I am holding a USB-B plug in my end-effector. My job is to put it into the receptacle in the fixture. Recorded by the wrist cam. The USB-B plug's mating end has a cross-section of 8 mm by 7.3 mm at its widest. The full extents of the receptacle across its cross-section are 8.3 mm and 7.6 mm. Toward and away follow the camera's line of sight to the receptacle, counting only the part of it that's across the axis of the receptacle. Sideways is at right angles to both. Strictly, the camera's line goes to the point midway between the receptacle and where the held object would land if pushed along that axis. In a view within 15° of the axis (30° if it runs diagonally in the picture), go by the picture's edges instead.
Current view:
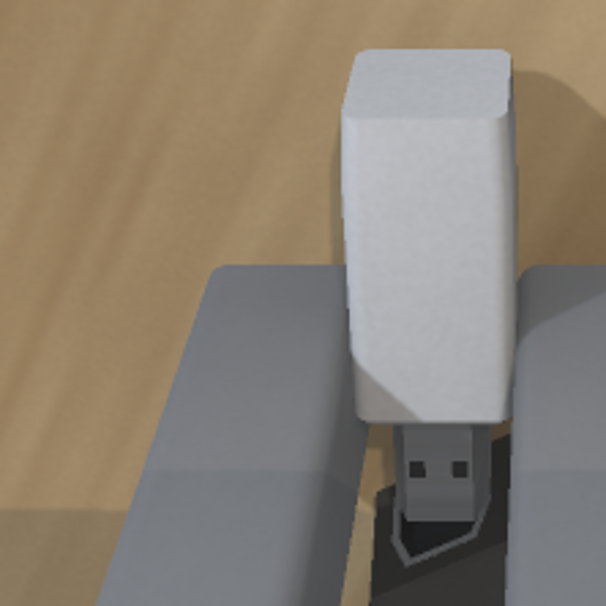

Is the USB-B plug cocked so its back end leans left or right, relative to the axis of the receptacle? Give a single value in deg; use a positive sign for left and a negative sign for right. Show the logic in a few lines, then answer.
Tip at [443, 493]
30 mm back along its center line: [432, 192]
If it were straight, that would be at [259, 240]
The difference has a component of 166.5 px right
At about 12.89 px/mm, that's 166.5 / 12.89 = 12.9 mm
Its back end leans asin(12.9 / 30) = 25° that way, so its tip points left
Final answer: -25

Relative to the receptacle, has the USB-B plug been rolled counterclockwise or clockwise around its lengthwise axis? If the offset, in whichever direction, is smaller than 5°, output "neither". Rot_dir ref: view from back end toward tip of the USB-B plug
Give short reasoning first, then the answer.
Across its tip, its midline runs from [397, 493] to [489, 493]
Matched to the receptacle, that would run from [396, 495] to [489, 492]
So it's rolled about 3° clockwise
Final answer: neither

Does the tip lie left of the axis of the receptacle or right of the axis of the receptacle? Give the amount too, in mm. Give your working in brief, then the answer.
Tip at [443, 493], receptacle at [441, 513]
Gap along the axis ≈ 2.1 mm
Pushed straight in, it lands at [454, 509]
Its miss has a component of 13.4 px right
Scale that way ≈ 11.89 px/mm
Offset = 13.4 / 11.89 = 1.1 mm
Final answer: 1.1 mm right
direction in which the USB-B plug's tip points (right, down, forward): [0.00, 0.92, 0.40]
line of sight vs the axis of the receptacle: 53°
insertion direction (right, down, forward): [0.45, 0.79, 0.41]
